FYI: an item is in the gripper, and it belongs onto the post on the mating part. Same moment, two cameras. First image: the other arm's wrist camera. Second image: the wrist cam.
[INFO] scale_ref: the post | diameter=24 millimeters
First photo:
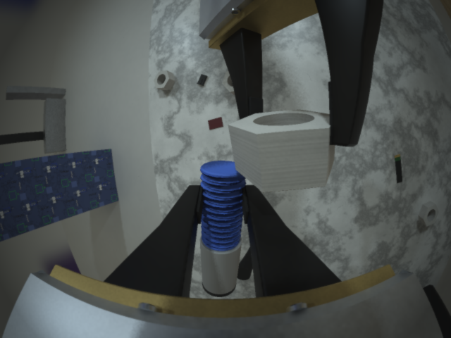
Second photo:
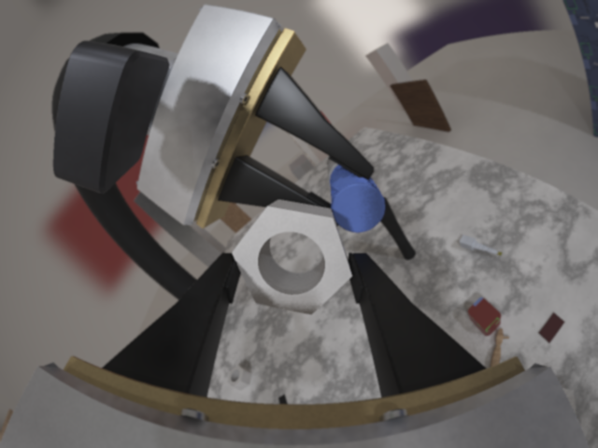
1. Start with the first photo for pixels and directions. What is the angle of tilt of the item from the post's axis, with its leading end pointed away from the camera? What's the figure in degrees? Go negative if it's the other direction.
8.9
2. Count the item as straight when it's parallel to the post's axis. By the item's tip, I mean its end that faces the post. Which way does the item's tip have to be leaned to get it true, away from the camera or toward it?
Toward
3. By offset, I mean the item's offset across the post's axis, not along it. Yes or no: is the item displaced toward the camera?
Yes
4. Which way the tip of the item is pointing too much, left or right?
It points too much to the right.
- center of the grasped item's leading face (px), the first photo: (286,165)
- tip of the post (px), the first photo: (223,166)
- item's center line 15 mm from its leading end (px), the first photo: (284,131)
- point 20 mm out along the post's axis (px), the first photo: (225,126)
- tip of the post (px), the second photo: (359,209)
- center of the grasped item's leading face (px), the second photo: (297,247)
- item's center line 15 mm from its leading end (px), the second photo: (292,259)
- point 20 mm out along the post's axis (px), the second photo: (365,231)
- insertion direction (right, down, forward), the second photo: [0.12, -0.46, 0.88]
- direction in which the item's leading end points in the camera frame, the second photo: [0.12, -0.23, 0.97]
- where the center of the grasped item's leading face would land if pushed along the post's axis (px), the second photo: (298,240)
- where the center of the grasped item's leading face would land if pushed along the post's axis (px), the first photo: (284,179)
